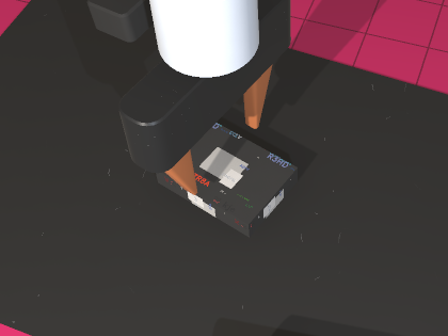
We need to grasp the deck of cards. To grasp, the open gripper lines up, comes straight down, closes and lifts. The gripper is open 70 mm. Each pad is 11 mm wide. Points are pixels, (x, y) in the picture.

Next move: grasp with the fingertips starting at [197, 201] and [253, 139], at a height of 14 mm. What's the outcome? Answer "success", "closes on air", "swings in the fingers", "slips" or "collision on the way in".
success
